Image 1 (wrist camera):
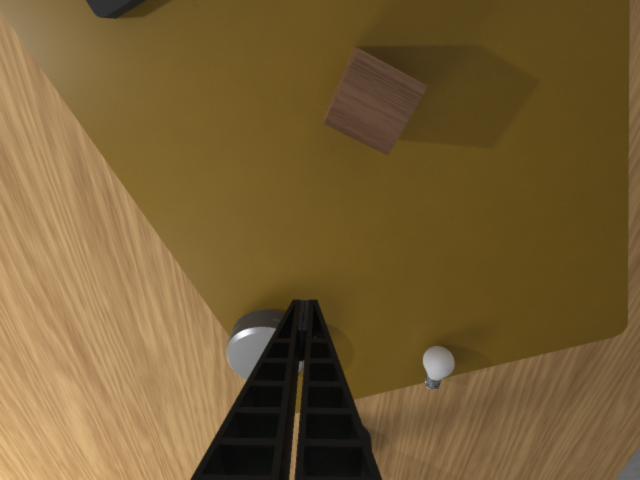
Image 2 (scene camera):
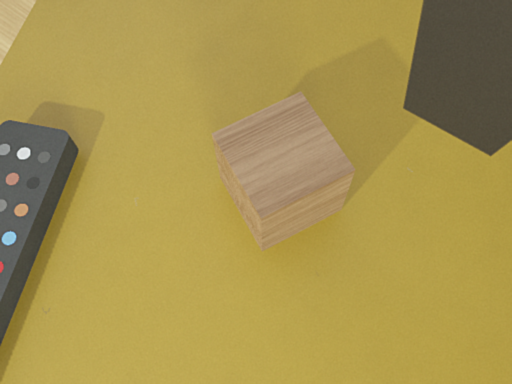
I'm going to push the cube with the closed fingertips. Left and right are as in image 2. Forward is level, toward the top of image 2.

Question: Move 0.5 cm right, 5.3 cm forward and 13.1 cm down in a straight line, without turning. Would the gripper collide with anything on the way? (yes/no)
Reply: no
